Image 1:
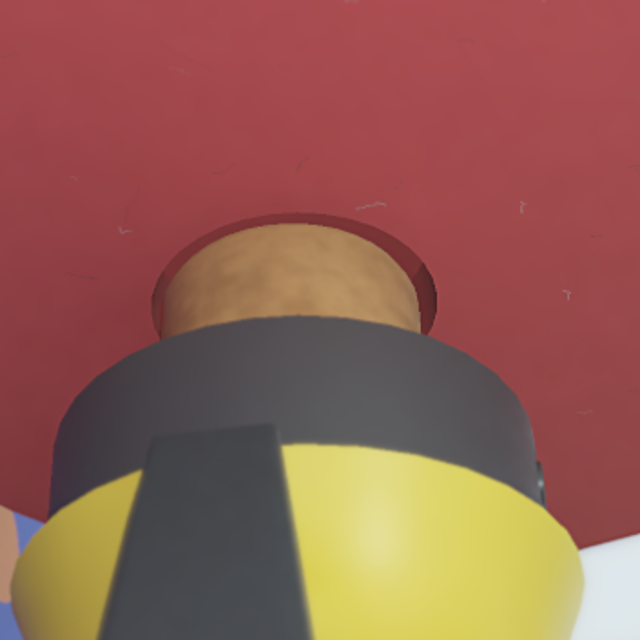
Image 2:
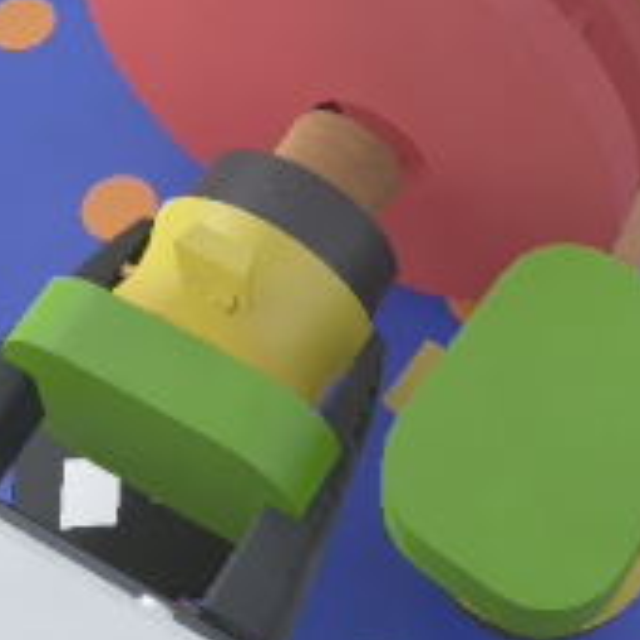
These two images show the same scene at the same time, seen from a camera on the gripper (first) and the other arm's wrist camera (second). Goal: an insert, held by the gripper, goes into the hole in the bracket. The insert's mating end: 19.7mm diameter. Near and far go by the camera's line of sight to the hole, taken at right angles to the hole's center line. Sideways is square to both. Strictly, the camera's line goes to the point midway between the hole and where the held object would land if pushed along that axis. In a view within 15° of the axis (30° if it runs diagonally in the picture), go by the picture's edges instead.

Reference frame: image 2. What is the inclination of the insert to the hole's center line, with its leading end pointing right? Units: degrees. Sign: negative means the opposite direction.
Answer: 0
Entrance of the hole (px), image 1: [293, 311]
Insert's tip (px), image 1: [289, 307]
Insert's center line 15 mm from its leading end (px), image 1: [293, 469]
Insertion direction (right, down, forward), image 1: [0.00, -0.82, 0.57]
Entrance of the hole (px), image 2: [369, 149]
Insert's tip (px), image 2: [350, 150]
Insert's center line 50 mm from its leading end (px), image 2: [173, 417]
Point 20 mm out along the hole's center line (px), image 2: [304, 247]
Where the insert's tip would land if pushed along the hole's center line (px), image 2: [355, 143]
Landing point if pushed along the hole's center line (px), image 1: [288, 290]

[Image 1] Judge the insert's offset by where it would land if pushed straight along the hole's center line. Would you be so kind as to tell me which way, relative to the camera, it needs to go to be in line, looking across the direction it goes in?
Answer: Away from the camera

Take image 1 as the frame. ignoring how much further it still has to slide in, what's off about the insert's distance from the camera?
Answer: it's too close
